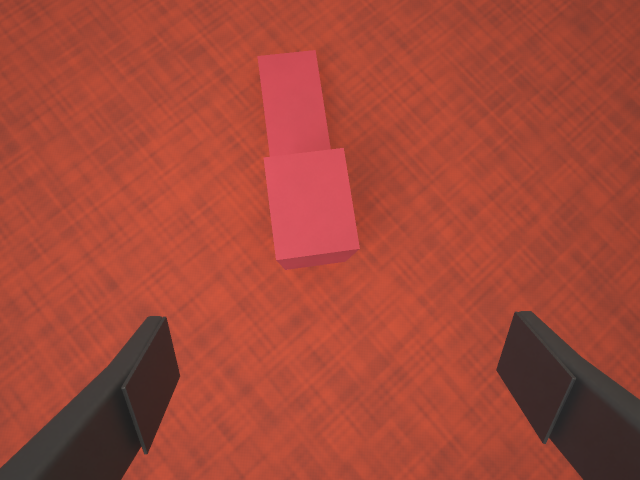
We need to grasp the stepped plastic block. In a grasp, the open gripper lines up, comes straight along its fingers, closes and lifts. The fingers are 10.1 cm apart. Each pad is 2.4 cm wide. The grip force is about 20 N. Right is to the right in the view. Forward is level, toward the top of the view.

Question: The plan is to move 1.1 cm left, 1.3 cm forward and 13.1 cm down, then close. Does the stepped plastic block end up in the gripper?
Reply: No.
